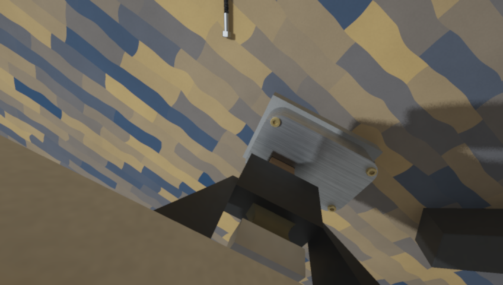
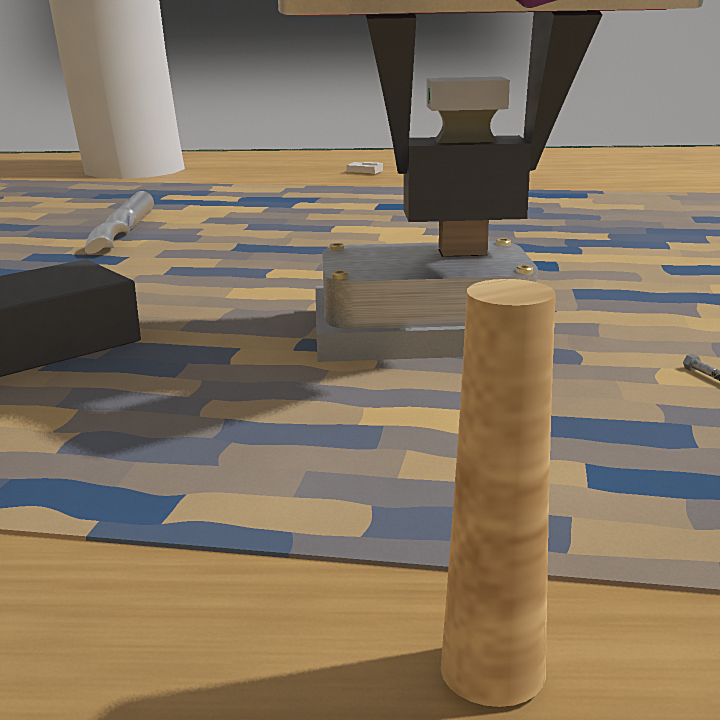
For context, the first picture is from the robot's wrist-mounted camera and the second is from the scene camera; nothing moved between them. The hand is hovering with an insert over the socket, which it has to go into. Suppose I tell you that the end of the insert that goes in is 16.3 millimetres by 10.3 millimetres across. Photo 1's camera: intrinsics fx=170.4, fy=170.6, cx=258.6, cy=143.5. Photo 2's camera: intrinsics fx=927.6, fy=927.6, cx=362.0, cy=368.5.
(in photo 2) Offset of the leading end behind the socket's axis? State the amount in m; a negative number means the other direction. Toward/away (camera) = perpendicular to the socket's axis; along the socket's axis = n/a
0.0000
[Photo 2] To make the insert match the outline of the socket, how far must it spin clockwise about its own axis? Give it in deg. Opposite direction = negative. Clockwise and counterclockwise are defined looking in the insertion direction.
0
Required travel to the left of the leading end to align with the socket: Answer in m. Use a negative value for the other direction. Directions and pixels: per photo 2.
0.0000
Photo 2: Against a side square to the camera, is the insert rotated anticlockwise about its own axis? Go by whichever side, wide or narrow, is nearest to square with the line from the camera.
Yes
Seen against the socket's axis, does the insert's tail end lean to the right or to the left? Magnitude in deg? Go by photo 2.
0°
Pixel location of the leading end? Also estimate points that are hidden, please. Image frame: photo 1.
(279, 167)
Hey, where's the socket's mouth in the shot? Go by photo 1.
(279, 167)
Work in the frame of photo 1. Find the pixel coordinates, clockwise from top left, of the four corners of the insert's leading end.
(272, 157), (293, 168), (286, 178), (265, 167)
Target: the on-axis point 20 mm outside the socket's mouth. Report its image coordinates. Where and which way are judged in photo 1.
(275, 188)
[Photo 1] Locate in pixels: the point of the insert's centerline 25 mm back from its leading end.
(274, 195)
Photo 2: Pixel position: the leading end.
(462, 251)
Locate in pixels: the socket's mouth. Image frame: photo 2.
(462, 252)
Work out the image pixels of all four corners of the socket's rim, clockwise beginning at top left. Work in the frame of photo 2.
(438, 249), (482, 247), (488, 255), (441, 256)
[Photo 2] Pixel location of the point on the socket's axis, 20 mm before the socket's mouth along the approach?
(464, 197)
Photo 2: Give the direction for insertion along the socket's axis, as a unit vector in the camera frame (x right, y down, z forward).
[0.01, 0.93, 0.38]
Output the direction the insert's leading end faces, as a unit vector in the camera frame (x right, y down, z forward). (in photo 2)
[0.01, 0.93, 0.38]
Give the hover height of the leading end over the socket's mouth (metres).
0.0001
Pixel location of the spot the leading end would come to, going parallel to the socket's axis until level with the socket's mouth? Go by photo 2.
(462, 252)
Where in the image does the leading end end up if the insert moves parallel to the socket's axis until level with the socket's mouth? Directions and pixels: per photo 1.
(279, 167)
